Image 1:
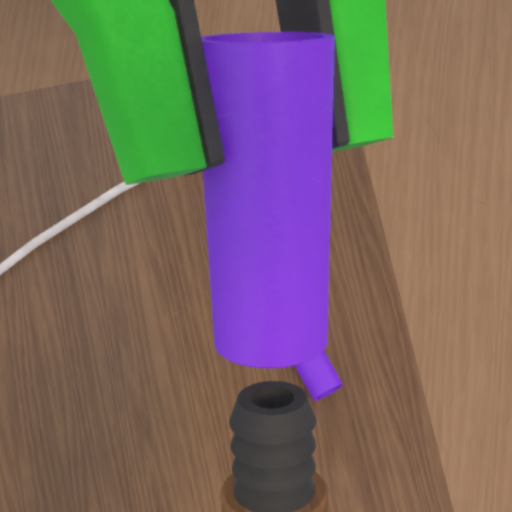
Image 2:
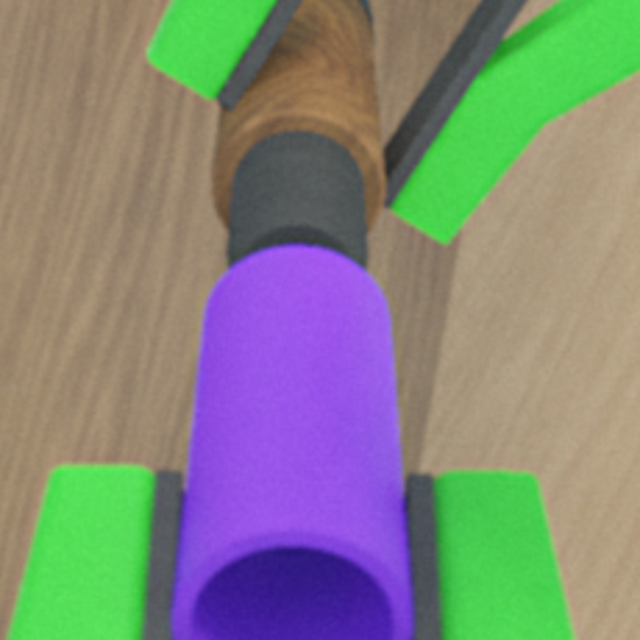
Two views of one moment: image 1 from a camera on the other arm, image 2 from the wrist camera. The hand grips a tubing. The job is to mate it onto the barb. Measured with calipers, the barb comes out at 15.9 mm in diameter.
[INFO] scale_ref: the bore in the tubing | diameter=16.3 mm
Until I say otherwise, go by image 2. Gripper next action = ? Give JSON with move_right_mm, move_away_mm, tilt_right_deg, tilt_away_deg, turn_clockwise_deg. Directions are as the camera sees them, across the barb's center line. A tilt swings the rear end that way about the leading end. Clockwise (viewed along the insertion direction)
{"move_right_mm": 0.0, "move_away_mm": 0.0, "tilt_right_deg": 0, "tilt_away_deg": 0, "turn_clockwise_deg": 0}
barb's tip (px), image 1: x=272, y=397
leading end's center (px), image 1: x=270, y=343
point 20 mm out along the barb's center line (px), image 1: x=269, y=290
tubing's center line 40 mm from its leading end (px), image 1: x=265, y=83
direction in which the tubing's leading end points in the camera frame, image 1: [0.02, 0.84, 0.54]
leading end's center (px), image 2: x=296, y=326
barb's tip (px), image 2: x=297, y=275
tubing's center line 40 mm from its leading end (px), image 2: x=293, y=578
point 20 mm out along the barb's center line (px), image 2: x=295, y=376
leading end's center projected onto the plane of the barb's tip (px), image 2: x=297, y=275
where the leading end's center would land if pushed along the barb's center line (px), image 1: x=272, y=397
